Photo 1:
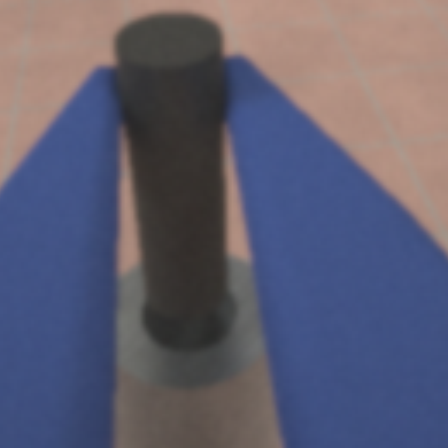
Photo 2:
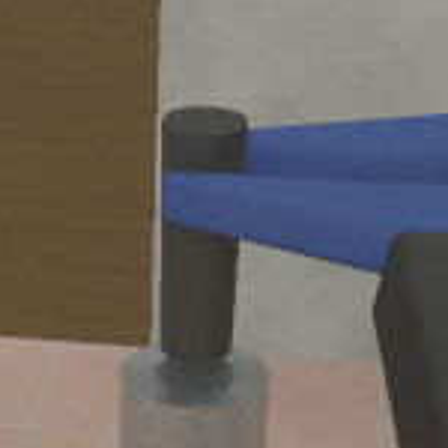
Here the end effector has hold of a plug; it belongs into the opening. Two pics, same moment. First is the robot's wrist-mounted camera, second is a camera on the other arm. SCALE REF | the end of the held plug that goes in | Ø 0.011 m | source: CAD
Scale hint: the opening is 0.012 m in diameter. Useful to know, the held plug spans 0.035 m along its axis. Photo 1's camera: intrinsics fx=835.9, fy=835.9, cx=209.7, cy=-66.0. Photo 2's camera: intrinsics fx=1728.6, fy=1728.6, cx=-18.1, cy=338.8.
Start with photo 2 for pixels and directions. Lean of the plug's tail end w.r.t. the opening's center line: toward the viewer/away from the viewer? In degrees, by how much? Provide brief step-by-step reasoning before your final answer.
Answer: If it were straight, the plug would be seen about 63° from end-on
It's seen about 63° from end-on
Its tail end leans 63 - 63 = 0°
Answer: 0°
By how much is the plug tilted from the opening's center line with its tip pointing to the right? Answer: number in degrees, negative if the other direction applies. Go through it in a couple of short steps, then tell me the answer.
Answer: Tip at (195, 346)
30 mm back along its center line: (203, 152)
If it were straight, that would be at (203, 152)
The difference has a component of 0.0 px to the right
At about 7.34 px/mm, that's 0.0 / 7.34 = 0.0 mm
Its tail end leans asin(0.0 / 30) = 0° that way
Answer: 0
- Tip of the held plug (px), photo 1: (186, 284)
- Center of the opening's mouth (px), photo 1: (189, 311)
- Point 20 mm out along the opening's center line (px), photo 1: (179, 181)
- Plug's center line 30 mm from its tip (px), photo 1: (170, 74)
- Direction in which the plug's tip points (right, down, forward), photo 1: [0.04, 0.92, 0.39]
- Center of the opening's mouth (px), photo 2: (195, 372)
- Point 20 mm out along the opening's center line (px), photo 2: (200, 247)
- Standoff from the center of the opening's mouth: 4.3 mm
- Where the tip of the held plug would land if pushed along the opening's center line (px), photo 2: (194, 372)
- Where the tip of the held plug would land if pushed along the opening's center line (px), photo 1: (188, 310)
